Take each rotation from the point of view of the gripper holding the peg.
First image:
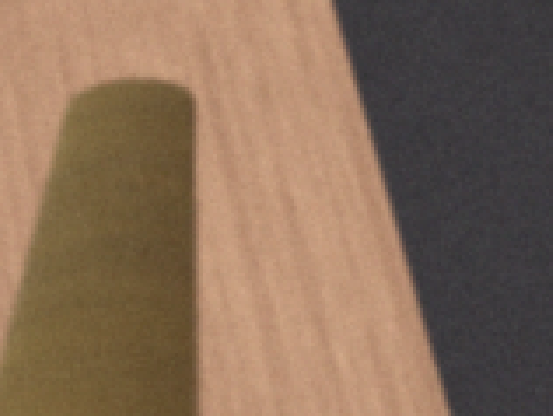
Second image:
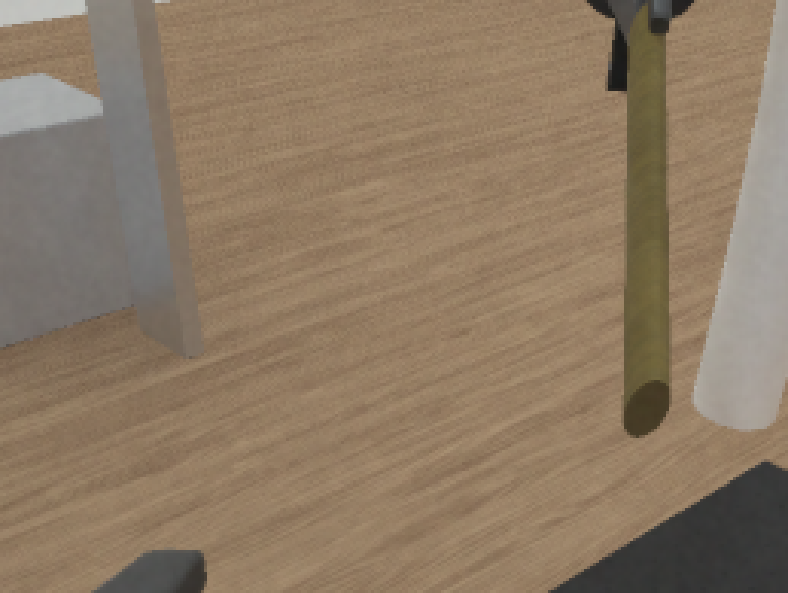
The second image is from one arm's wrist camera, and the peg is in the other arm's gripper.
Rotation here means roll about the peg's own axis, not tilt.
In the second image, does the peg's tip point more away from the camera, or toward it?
toward
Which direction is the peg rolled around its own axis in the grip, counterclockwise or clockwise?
counterclockwise
